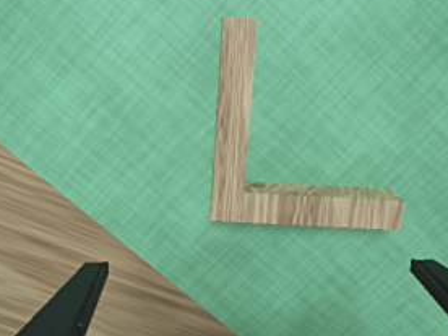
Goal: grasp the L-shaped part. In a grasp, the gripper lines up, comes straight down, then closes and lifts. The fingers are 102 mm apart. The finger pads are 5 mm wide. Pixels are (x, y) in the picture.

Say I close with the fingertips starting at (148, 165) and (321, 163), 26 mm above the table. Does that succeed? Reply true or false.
false
